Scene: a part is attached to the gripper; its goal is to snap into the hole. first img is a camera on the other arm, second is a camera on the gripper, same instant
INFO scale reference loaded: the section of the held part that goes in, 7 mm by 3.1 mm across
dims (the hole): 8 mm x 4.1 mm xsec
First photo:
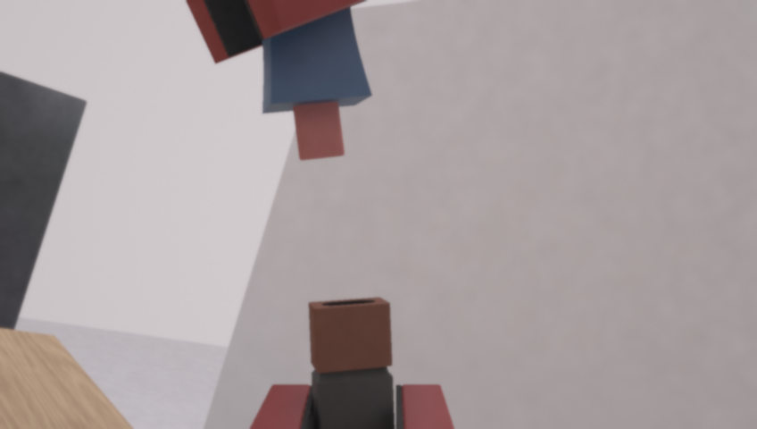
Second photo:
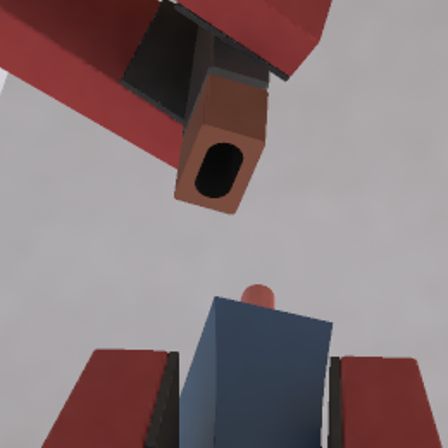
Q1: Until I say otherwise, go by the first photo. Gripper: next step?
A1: Swing the part's back end 5° to the right, pivoting on its tip. Roll it 3° clockwise, as seen from its back end. Move the part 3.0 mm to the right and 3.6 mm nearer to the camera. Then push it straight in.
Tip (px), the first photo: [322, 157]
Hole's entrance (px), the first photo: [348, 302]
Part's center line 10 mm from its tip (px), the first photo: [314, 91]
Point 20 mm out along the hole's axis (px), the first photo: [343, 166]
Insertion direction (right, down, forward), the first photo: [0.04, 1.00, 0.02]
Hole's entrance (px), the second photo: [218, 170]
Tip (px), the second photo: [252, 311]
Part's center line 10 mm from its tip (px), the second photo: [250, 387]
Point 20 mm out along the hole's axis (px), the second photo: [204, 305]
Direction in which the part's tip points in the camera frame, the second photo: [0.00, -0.49, 0.87]
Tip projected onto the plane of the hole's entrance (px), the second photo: [262, 164]
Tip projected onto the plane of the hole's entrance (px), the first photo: [328, 300]
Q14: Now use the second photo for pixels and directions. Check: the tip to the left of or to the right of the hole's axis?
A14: Right
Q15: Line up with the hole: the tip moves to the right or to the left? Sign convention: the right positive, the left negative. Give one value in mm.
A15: -4.6
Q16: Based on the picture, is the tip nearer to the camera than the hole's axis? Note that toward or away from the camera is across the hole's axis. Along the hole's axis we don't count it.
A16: Yes
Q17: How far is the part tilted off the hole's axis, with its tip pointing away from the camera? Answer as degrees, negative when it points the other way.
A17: 5
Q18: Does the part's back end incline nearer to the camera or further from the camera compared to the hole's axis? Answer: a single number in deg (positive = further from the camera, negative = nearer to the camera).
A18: -5
